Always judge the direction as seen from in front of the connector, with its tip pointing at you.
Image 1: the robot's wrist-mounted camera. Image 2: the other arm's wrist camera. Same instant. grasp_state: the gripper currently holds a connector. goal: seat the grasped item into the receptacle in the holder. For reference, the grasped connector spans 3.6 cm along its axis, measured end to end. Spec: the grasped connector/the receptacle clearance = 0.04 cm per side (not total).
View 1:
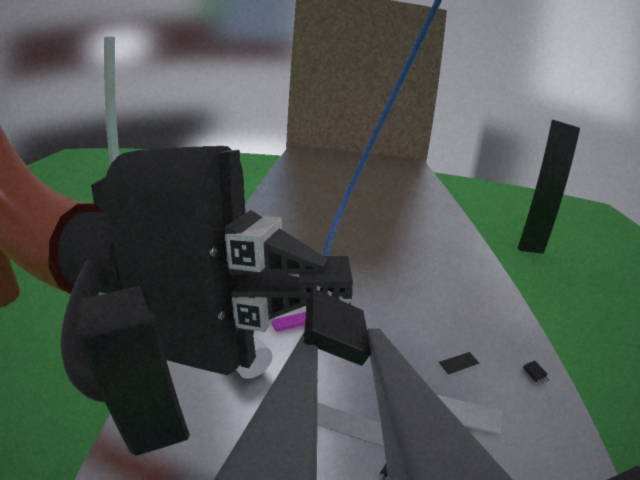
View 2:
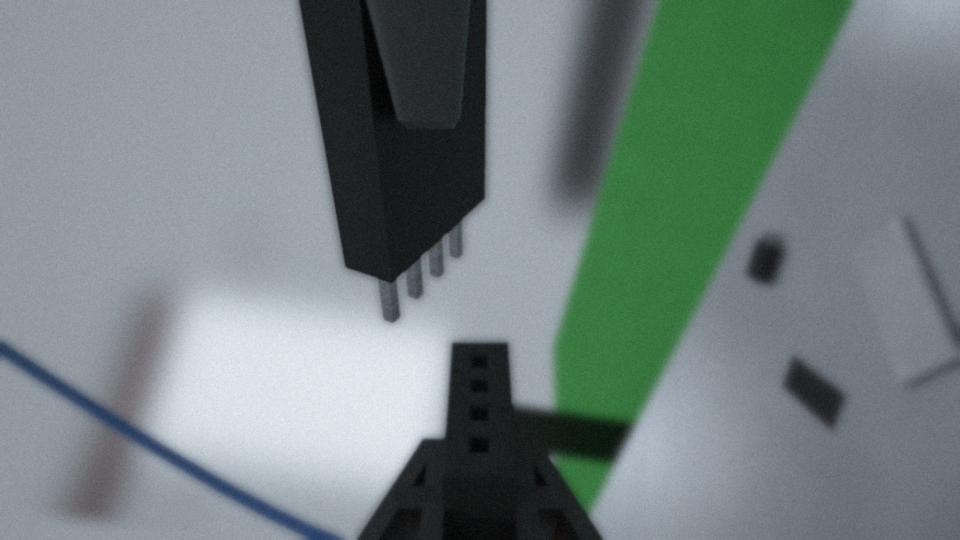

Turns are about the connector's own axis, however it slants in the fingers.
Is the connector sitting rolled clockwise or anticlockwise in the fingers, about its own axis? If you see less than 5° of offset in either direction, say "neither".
Anticlockwise
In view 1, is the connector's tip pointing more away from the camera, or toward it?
Away
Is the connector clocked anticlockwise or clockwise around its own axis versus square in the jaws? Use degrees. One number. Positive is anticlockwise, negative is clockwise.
27
